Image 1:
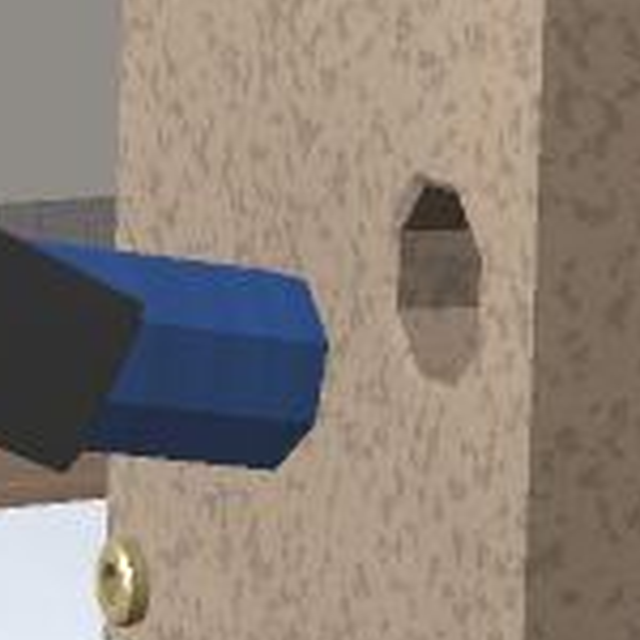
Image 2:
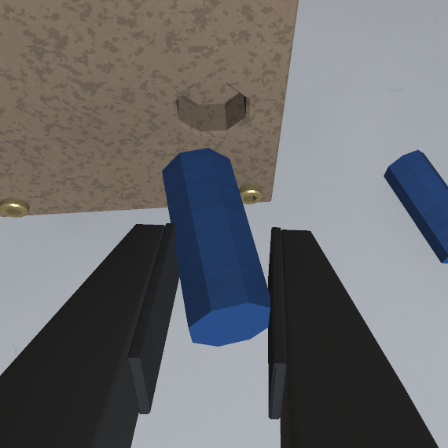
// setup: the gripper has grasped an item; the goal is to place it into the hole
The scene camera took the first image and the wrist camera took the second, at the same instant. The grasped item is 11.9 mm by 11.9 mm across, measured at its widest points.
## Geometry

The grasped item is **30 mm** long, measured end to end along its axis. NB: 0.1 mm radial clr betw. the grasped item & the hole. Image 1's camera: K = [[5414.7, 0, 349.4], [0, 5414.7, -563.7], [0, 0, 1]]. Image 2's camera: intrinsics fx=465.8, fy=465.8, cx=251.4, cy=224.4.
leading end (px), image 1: [269, 369]
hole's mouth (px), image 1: [431, 286]
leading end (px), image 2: [197, 174]
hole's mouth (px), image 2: [212, 111]
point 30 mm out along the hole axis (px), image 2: [221, 269]
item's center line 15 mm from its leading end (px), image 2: [213, 242]
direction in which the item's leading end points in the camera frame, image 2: [-0.23, -0.78, 0.58]
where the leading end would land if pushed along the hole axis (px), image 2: [196, 131]
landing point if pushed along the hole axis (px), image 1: [406, 362]

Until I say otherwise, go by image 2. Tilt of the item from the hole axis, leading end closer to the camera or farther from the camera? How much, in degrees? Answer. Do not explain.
10 degrees farther

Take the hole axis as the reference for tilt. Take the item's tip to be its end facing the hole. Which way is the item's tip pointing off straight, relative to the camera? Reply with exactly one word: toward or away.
away

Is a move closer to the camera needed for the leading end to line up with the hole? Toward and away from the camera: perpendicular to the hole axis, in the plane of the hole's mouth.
yes

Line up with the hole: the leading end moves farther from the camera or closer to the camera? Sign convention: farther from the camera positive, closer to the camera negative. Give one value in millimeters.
-5.4

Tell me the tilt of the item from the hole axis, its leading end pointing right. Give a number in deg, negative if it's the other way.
-8
